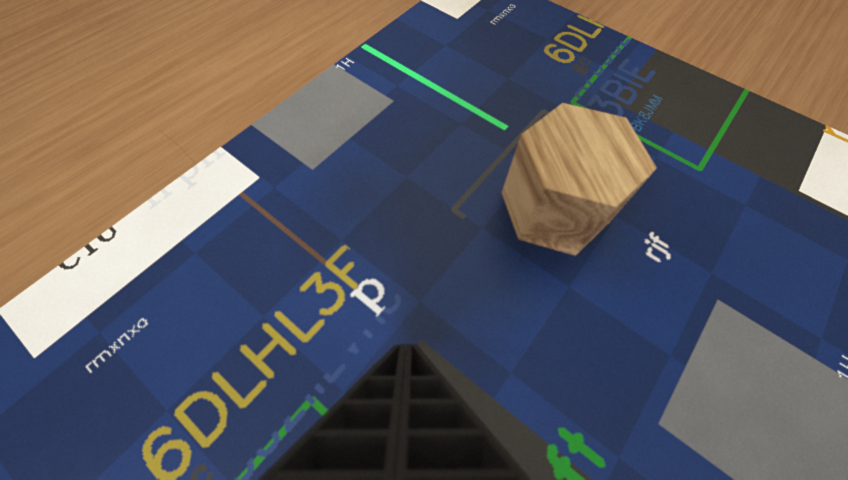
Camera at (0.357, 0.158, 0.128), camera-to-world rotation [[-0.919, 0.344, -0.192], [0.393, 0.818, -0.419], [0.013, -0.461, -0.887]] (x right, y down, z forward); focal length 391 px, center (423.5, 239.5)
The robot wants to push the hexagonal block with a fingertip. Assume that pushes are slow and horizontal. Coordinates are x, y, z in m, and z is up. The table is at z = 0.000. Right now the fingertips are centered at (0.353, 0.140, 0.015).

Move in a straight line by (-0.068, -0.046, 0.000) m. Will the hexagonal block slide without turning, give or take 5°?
No.
